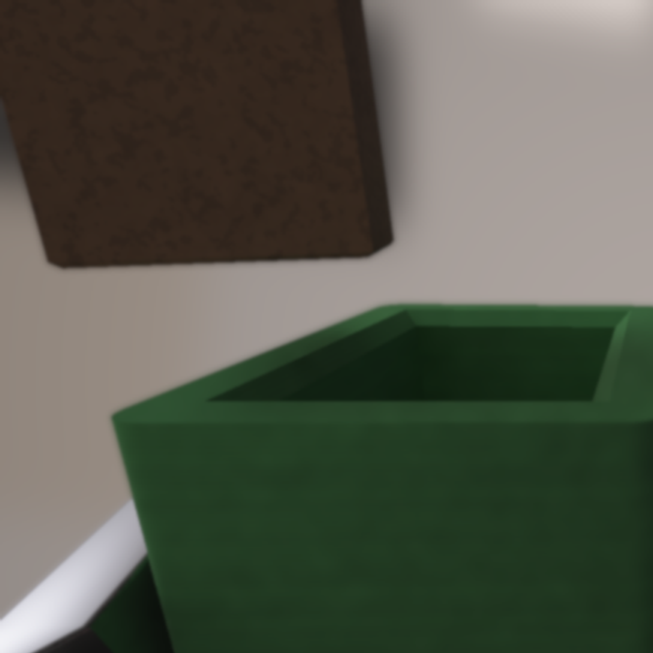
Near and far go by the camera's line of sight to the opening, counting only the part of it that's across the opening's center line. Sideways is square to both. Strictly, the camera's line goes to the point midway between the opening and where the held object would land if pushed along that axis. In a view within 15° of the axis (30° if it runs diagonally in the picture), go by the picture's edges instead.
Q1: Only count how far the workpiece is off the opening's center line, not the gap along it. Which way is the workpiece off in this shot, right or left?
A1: It's off to the left.

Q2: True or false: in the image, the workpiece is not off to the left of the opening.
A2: False

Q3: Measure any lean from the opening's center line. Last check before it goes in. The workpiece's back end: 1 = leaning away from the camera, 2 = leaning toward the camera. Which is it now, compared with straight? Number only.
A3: 1
